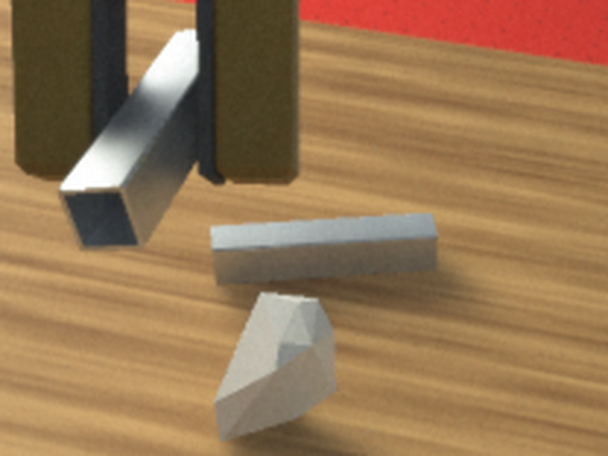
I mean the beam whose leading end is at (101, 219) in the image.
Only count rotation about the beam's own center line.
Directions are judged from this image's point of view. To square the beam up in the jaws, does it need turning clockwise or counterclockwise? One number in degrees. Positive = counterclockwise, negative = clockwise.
-10
